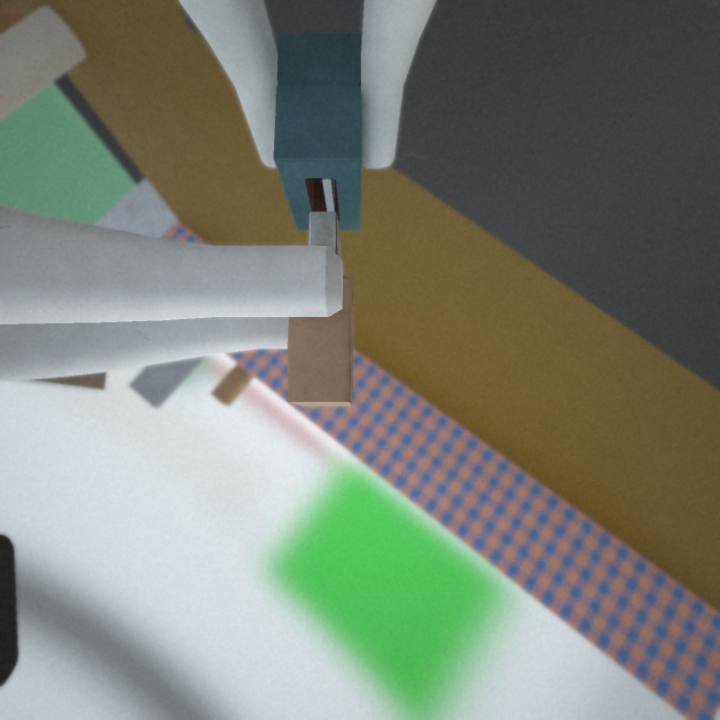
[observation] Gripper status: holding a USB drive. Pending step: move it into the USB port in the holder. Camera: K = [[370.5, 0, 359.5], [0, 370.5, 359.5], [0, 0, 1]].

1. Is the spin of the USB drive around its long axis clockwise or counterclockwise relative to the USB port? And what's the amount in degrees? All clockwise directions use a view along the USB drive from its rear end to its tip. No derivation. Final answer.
0°
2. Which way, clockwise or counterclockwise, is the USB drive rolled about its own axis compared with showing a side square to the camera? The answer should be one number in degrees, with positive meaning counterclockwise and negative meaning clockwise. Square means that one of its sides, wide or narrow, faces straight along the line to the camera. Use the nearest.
6
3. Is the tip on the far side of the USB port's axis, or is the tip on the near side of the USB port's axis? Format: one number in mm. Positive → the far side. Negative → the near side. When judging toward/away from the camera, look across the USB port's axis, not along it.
2.0
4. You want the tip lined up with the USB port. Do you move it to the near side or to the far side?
near side
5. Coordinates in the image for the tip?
[326, 229]
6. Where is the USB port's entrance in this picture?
[323, 201]
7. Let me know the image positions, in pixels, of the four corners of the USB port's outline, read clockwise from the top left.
[304, 178], [335, 178], [339, 220], [313, 220]
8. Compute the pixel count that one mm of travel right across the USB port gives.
5.7
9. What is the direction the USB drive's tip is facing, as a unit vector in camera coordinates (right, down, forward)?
[0.00, -0.99, 0.17]
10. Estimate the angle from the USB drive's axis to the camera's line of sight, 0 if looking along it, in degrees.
61°
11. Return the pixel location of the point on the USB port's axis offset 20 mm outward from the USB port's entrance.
[321, 310]
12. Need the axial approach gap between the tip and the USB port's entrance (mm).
4.2 mm
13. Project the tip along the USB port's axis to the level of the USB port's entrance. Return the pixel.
[326, 208]
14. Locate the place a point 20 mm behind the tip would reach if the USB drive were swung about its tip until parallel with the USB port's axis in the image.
[324, 337]
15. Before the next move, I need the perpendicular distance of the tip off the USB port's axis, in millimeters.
2.1 mm
